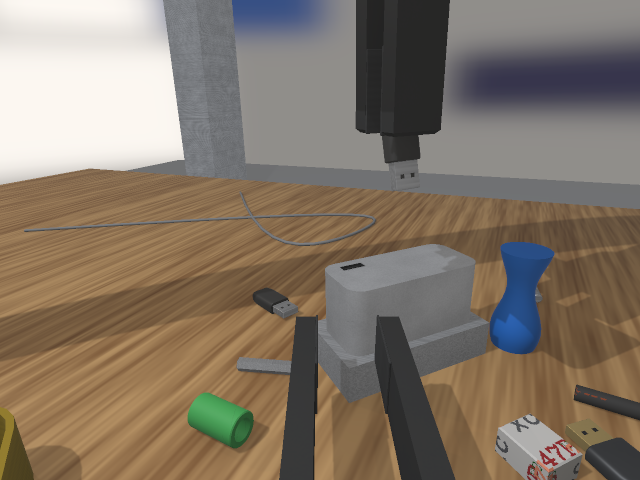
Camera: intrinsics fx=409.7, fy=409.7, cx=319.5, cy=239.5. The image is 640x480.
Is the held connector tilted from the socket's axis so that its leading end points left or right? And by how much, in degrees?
right, 7.8°
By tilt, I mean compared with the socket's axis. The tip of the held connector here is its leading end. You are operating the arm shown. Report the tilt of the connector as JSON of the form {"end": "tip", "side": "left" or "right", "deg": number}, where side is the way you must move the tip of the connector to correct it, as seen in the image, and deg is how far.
{"end": "tip", "side": "left", "deg": 7.8}
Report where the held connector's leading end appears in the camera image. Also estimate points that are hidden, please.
(405, 189)
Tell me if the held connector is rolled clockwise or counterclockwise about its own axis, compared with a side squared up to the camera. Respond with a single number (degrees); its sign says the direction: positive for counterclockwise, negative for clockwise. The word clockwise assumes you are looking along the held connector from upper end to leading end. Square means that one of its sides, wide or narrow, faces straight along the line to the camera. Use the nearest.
+35.7
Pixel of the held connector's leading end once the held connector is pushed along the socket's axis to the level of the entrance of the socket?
(401, 281)
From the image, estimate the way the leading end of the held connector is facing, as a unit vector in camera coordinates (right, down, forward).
[0.13, 0.98, 0.14]
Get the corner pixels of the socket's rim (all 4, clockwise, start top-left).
(339, 267), (360, 262), (365, 265), (344, 270)
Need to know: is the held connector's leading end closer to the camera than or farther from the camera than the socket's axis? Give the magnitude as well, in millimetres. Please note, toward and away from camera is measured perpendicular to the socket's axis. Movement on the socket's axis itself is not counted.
closer, 15 mm
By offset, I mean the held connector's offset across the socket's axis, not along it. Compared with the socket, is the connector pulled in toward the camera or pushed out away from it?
Pulled in
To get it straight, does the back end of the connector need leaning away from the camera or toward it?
Toward the camera
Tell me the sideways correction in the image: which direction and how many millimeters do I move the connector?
Left, 24 mm
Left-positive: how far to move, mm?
24 mm
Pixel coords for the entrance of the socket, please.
(352, 266)
